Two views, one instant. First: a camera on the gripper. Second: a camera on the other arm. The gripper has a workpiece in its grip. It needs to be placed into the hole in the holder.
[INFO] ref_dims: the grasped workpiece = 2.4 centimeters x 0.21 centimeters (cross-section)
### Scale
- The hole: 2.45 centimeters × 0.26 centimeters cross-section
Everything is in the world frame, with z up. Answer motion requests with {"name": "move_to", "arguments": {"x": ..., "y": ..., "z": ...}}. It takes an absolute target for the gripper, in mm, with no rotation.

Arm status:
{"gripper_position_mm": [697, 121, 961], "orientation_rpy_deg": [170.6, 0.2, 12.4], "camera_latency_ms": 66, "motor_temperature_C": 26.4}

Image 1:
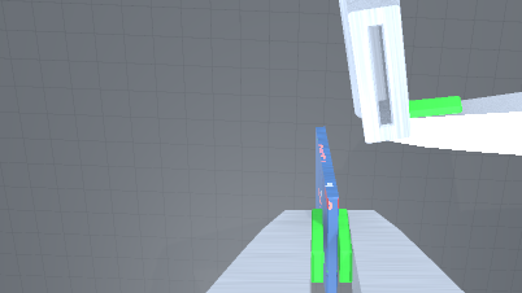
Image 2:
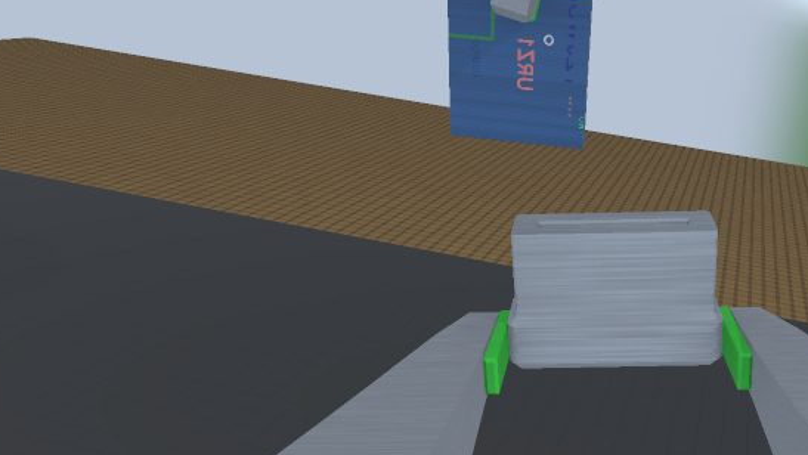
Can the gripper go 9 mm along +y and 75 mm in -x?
{"name": "move_to", "arguments": {"x": 622, "y": 130, "z": 961}}
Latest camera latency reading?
66 ms
